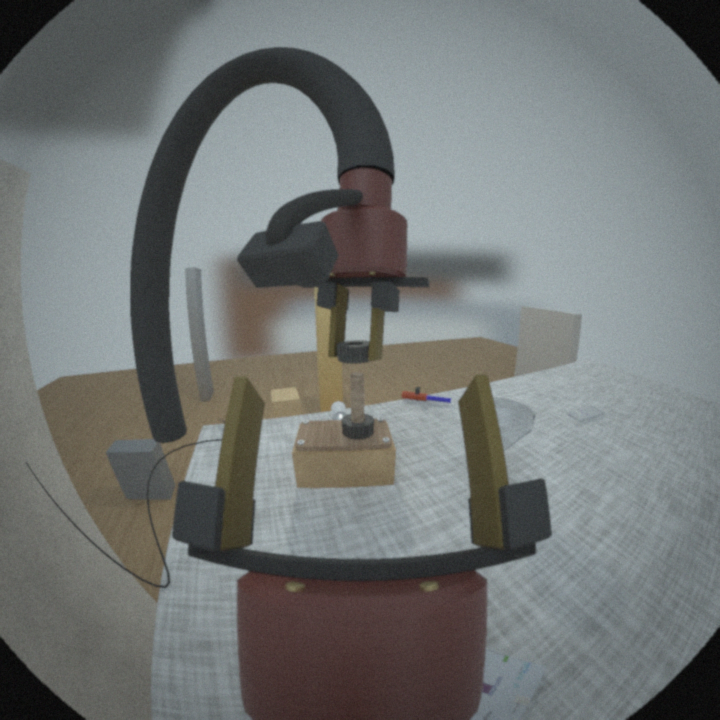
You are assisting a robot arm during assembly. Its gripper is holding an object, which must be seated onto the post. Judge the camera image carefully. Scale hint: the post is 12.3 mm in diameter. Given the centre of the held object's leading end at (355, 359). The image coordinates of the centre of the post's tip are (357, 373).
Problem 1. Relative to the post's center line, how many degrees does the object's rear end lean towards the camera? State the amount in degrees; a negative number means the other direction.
0
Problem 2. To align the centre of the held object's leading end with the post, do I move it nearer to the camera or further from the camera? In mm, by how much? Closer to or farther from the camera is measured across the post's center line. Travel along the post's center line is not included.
Can't tell exactly from this view: somewhere between 0.0 mm and 13.0 mm further. A closer look or another angle would help.
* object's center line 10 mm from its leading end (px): (355, 347)
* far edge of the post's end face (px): (357, 372)
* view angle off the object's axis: 75°
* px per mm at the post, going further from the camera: 0.4
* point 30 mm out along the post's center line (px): (356, 340)
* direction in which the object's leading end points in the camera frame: [0.03, 0.97, 0.24]
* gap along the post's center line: 14.2 mm
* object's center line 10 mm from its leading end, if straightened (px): (355, 347)
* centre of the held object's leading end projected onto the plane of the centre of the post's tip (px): (355, 375)
